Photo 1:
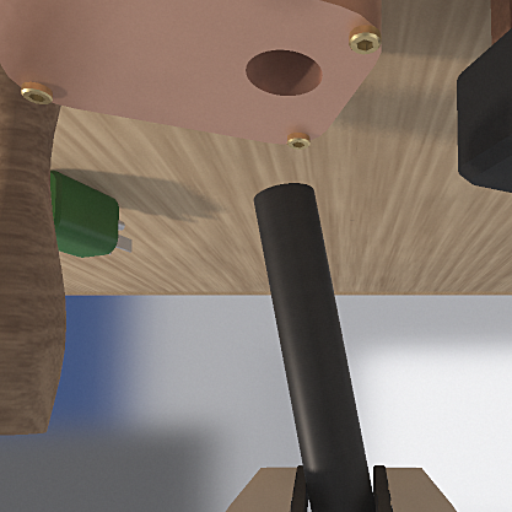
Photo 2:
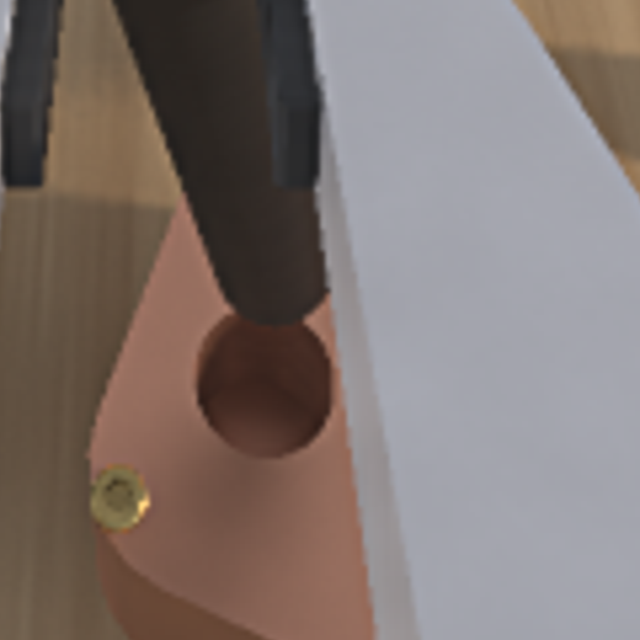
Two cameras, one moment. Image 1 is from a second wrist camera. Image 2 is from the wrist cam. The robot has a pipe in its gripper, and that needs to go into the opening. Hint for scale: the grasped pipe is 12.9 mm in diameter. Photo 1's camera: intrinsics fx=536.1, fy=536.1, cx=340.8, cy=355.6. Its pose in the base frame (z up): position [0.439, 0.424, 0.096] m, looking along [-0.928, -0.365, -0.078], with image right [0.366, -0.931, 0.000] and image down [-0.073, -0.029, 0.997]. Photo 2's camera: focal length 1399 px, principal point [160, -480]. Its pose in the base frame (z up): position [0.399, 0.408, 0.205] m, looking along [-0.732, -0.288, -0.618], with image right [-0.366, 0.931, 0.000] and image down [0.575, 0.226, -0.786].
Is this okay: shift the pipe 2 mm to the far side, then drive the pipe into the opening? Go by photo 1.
No. That move goes the wrong way. Swing the pipe's tail end 11 deg left, pivoting on its tip. Move the pipe 2 mm to the near side. Then push it straight in.
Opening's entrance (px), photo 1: [284, 74]
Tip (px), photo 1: [284, 196]
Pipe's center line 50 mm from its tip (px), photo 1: [328, 432]
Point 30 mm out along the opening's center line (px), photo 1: [283, 213]
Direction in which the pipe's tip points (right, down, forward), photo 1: [-0.19, -0.98, 0.07]
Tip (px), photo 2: [275, 260]
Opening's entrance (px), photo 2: [264, 378]
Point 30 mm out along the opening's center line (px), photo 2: [277, 258]
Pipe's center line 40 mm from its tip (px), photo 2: [210, 51]
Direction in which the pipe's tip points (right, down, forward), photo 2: [0.19, 0.77, 0.60]
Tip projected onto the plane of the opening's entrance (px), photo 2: [263, 362]
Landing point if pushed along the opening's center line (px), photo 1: [285, 79]
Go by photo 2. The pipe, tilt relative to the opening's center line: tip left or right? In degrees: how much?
Right, 11 deg
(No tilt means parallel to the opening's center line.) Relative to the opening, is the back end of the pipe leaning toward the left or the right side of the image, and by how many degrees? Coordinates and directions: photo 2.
Toward the left side, 11 degrees
